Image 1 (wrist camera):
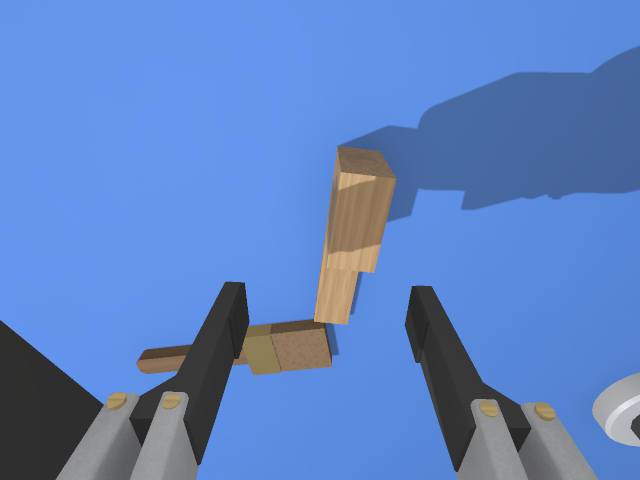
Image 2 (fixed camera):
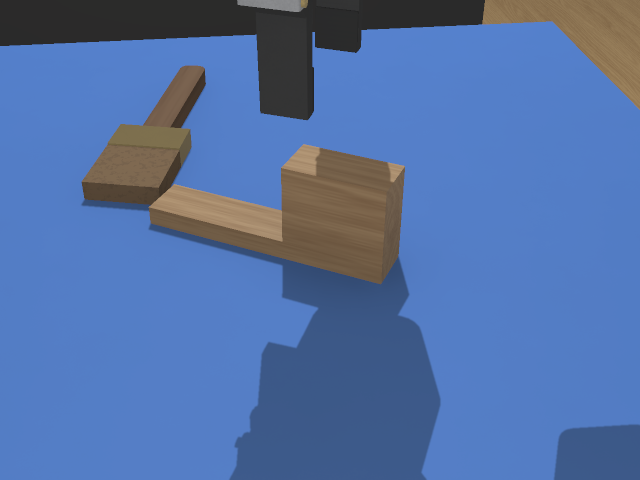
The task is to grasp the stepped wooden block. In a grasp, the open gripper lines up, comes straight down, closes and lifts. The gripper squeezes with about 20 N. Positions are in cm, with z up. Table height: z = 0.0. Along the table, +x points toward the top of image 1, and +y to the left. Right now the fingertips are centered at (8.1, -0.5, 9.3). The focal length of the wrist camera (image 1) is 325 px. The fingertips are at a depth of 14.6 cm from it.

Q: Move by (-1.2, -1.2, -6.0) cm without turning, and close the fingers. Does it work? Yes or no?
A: Yes
